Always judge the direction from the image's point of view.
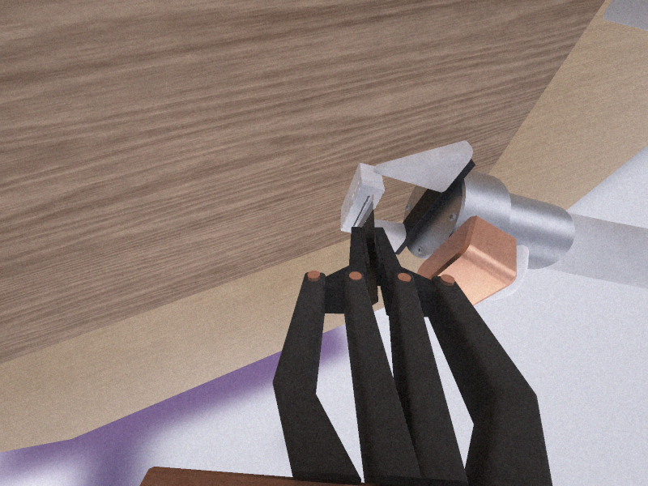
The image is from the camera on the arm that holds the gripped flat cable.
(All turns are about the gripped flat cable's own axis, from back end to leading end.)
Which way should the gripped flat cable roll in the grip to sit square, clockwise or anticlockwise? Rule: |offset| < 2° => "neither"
anticlockwise
